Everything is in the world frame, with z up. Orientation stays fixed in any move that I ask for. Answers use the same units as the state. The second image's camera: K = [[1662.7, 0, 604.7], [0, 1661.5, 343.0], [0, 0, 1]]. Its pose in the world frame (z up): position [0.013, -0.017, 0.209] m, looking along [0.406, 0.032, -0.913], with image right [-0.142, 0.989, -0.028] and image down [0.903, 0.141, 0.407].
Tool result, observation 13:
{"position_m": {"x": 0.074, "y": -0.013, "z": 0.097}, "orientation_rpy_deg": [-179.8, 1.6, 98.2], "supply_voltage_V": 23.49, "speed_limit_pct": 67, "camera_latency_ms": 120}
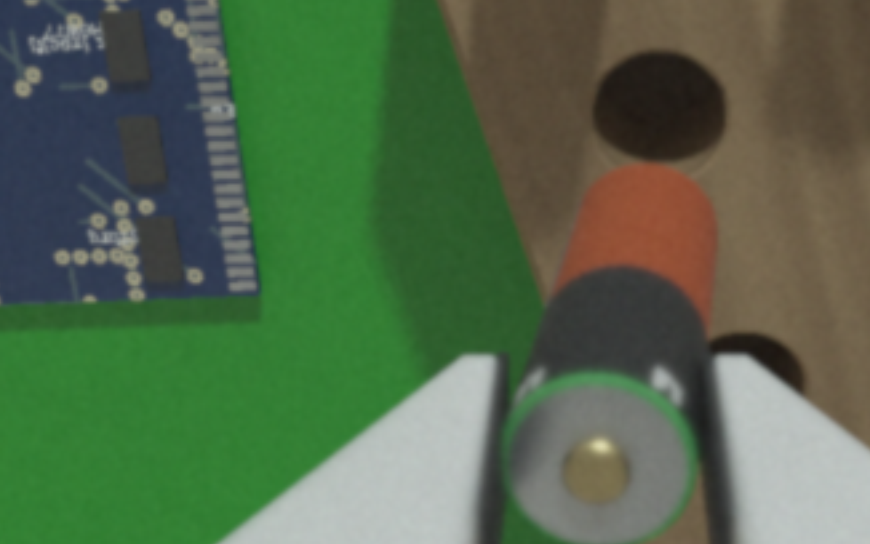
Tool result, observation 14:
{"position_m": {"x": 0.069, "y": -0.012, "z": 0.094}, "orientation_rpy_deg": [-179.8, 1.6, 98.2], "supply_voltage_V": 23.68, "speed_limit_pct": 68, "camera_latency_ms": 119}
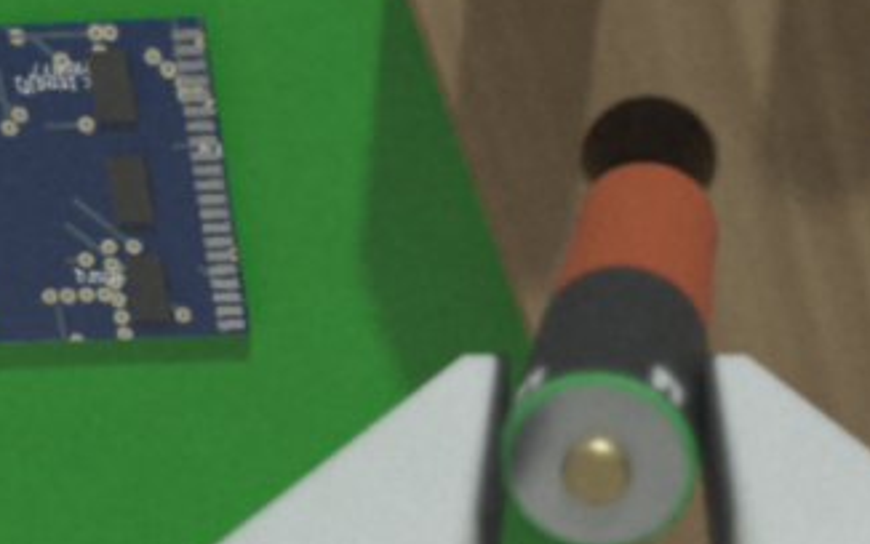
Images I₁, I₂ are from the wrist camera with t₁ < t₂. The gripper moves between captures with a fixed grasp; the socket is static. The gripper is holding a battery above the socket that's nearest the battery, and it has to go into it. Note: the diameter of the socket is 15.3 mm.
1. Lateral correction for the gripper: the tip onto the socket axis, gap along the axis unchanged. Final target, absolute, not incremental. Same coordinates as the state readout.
{"x": 0.070, "y": -0.012, "z": 0.094}
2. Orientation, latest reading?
[-179.8, 1.6, 98.2]
